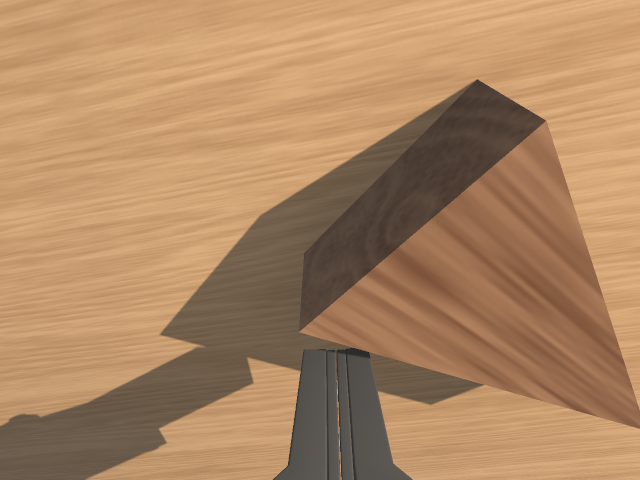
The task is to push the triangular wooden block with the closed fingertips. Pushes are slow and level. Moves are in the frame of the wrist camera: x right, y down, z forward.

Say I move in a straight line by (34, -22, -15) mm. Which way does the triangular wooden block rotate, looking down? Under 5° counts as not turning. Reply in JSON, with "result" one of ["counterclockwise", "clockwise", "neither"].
{"result": "clockwise"}

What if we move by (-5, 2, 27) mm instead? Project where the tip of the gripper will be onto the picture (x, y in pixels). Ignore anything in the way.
(318, 352)

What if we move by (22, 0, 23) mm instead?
(398, 348)

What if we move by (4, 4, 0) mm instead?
(350, 387)
